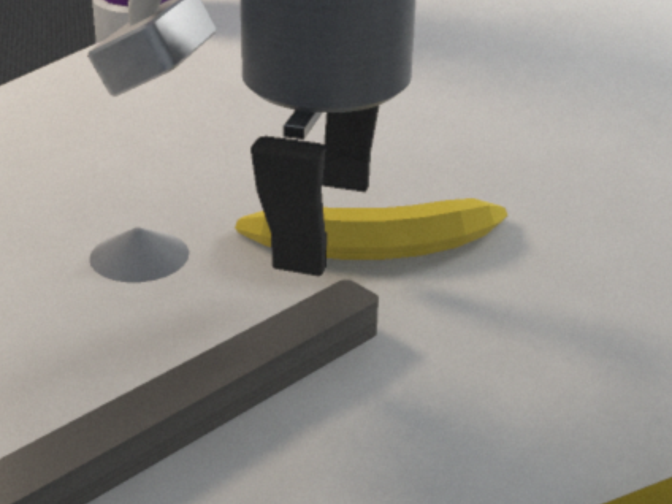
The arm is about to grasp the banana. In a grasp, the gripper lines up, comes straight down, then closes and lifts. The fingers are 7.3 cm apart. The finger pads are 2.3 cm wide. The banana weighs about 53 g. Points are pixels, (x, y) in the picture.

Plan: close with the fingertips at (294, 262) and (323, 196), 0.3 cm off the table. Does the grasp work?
Yes
